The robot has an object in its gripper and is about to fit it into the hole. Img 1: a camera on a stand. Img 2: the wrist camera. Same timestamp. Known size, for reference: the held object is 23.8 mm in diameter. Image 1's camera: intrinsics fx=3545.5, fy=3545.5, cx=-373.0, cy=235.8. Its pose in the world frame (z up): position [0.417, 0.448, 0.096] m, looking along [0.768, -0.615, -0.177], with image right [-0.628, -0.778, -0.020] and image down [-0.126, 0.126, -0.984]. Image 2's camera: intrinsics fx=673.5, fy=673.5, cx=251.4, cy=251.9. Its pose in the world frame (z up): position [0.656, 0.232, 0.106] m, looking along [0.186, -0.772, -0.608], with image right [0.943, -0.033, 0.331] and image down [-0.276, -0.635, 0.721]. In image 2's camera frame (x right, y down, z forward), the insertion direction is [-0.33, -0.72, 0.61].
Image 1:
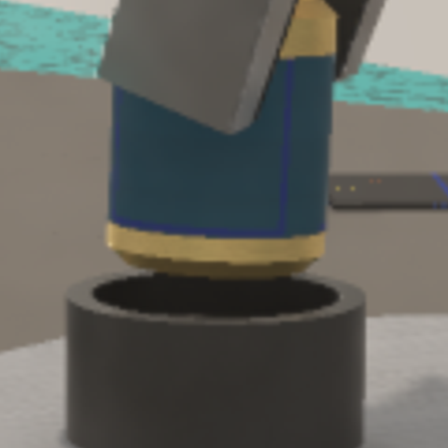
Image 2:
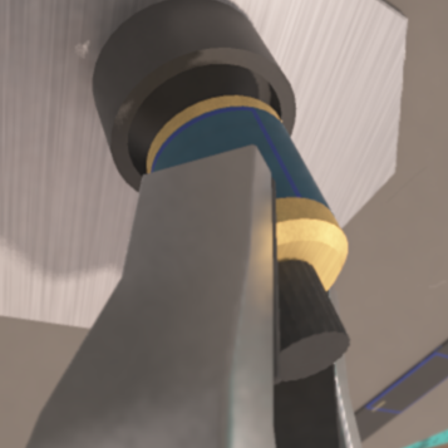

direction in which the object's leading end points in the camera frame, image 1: [-0.02, 0.99, 0.14]
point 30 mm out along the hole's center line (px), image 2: (267, 262)
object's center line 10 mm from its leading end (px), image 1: (218, 174)
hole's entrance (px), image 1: (214, 294)
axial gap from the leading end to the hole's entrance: 3.3 mm
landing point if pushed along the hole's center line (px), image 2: (207, 133)
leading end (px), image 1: (214, 264)
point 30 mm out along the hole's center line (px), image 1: (217, 24)
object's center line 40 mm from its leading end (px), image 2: (303, 344)

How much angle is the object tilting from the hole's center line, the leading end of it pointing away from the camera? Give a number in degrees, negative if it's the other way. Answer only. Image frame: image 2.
-3

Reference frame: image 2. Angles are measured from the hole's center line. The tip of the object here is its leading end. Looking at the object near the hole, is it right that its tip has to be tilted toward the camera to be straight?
No
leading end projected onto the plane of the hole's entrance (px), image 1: (213, 294)
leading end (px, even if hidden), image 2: (213, 145)
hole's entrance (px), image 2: (206, 133)
